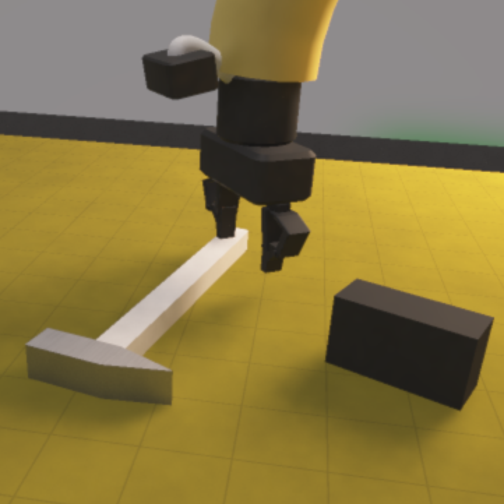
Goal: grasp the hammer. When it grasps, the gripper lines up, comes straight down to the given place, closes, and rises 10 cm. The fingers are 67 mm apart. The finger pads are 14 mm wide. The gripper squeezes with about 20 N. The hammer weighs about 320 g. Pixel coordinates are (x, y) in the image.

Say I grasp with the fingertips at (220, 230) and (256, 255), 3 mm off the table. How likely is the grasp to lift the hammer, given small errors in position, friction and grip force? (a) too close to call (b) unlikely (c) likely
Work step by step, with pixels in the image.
Way in: clear.
The fingers overlap it by 13 mm from their tips.
They only catch its edge, so the first finger pushes it aside.
Answer: b
